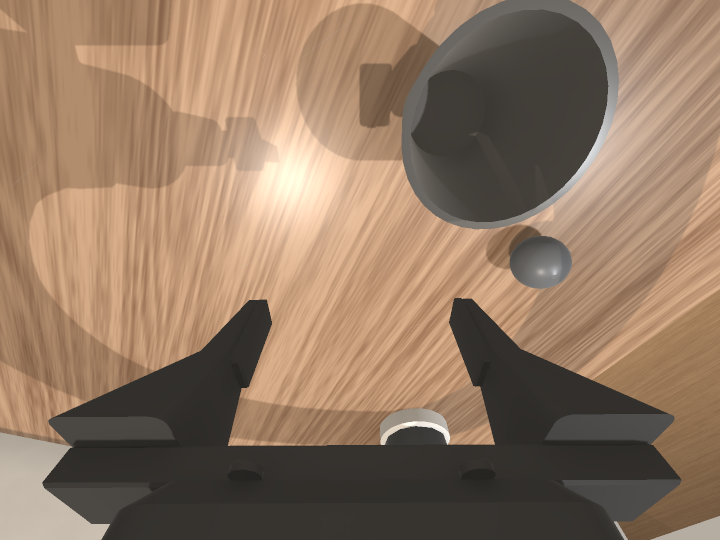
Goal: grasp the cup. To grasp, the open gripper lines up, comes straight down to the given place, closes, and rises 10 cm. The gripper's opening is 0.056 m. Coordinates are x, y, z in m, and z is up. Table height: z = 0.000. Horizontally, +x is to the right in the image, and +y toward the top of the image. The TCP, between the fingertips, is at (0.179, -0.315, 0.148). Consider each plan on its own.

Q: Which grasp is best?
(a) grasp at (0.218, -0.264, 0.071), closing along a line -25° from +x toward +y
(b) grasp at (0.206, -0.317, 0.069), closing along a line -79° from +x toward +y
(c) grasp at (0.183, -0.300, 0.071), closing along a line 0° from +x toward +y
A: (a)

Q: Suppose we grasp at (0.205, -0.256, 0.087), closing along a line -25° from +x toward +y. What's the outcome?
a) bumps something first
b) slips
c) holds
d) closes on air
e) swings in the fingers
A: c

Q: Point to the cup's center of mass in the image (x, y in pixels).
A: (465, 122)

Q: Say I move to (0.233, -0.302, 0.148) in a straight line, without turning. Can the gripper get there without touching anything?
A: Yes.
